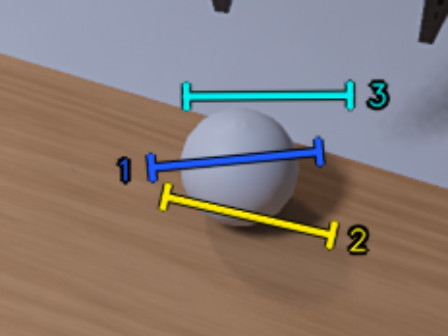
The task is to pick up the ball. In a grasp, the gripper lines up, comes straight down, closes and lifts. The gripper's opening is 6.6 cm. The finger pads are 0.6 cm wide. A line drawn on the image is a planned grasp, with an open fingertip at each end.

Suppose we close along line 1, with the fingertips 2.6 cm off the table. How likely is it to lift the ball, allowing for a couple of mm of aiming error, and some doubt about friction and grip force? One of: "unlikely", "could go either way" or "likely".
likely
